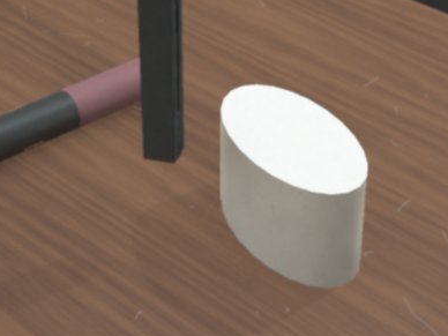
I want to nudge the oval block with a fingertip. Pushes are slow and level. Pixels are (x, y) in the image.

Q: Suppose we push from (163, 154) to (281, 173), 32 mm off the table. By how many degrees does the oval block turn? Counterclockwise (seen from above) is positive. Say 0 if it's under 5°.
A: 27
